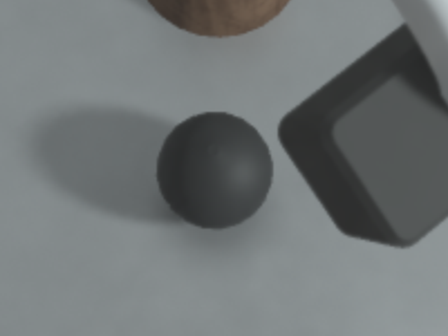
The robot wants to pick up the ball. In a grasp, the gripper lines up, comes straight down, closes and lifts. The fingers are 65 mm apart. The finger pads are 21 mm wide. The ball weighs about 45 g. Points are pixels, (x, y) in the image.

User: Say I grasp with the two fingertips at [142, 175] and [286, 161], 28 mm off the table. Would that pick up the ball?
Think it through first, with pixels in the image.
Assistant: Way in: clear.
The fingers overlap it by 24 mm from their tips.
Width at the pads: 51 mm
Once gripped, the pads press on it about 10° from head-on.
Weight: about 45 g
Center of mass: [214, 170], 0 mm horizontally from the middle of where it's gripped
The pads can hold that.
Answer: Yes.
